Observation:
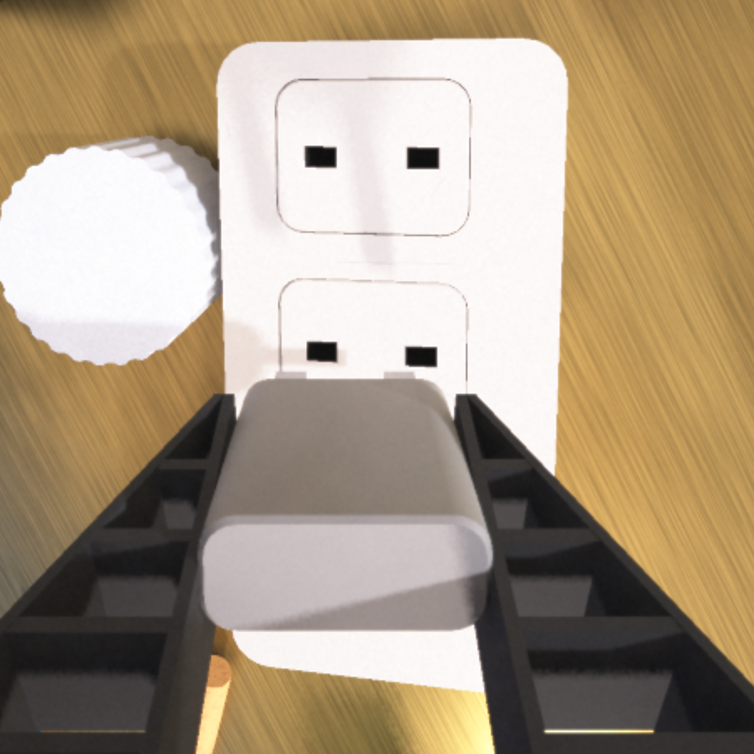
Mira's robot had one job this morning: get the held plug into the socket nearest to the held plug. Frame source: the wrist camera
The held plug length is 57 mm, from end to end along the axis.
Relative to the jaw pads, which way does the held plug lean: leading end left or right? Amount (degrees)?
0 deg

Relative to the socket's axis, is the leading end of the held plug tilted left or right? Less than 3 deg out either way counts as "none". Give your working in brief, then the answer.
Leading end at [345, 378]
50 mm back along its center line: [345, 539]
If it were straight, that would be at [291, 536]
The difference has a component of 52.4 px right
At about 7.47 px/mm, that's 52.4 / 7.47 = 7.0 mm
Its back end leans asin(7.0 / 50) = 8° that way, so its leading end points left
So: Left

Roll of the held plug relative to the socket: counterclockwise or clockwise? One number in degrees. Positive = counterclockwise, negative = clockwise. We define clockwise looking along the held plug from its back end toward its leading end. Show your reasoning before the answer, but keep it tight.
Across its leading end, its midline runs from [276, 378] to [413, 378]
Matched to the socket, that would run from [276, 379] to [413, 378]
So it's rolled about 0°
So: 0

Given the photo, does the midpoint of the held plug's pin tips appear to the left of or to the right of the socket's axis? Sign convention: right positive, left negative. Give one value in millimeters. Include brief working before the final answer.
Leading end at [345, 378], socket at [371, 354]
Gap along the axis ≈ 11.6 mm
Pushed straight in, it lands at [352, 356]
Its miss has a component of 16.9 px left
Scale that way ≈ 4.53 px/mm
Offset = 16.9 / 4.53 = 3.7 mm
So: -3.7

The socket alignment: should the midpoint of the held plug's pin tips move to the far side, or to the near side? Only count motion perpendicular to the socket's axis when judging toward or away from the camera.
Near side

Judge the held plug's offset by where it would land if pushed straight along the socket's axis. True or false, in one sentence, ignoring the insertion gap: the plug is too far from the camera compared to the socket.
True, it is too far from the camera.

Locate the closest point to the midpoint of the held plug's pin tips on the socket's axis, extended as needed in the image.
[365, 376]
